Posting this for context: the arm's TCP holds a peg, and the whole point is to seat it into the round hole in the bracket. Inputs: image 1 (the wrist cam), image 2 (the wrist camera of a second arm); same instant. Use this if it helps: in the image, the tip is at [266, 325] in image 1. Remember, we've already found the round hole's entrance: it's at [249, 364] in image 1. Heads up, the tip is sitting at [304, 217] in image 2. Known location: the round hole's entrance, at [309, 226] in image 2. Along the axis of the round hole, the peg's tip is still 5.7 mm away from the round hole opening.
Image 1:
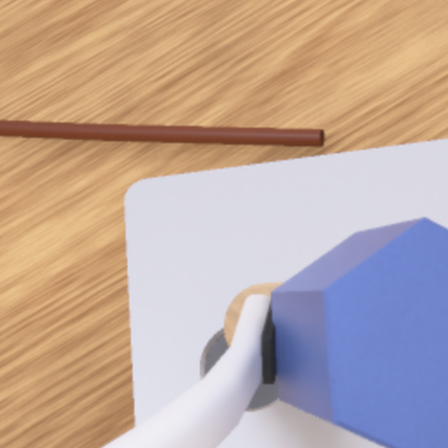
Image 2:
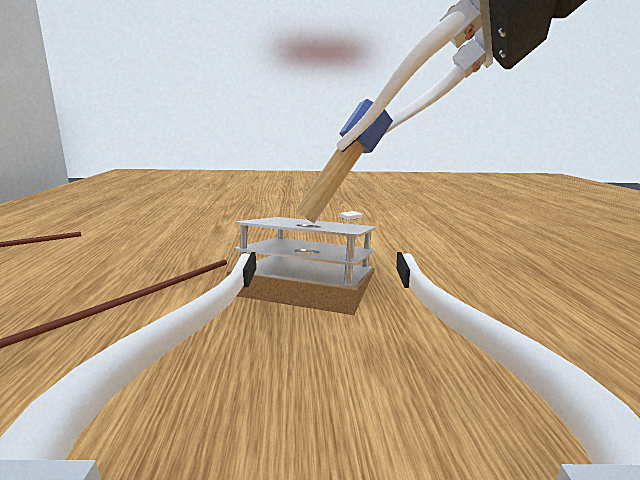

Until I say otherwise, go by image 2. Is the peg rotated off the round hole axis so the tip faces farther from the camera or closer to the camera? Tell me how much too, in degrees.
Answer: 6 degrees closer
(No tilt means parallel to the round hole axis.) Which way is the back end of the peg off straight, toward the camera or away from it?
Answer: Away from the camera, by 6°.
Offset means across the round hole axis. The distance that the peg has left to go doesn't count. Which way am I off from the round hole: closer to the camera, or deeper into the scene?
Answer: Deeper into the scene.
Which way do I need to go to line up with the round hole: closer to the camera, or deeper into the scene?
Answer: Closer to the camera.
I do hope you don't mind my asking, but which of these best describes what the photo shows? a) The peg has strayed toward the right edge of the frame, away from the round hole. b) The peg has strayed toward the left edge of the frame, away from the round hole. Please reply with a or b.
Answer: b
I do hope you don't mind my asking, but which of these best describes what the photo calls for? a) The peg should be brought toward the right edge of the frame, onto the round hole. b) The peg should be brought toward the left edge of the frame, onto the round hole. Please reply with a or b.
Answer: a
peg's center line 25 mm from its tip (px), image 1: [295, 329]
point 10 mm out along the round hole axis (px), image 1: [243, 345]
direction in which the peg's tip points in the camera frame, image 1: [-0.29, 0.04, 0.95]
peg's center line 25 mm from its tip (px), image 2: [324, 188]
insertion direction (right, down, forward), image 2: [-0.08, 0.99, 0.12]
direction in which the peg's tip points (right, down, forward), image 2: [-0.56, 0.83, 0.00]
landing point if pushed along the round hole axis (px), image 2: [304, 225]
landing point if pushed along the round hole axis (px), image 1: [268, 337]
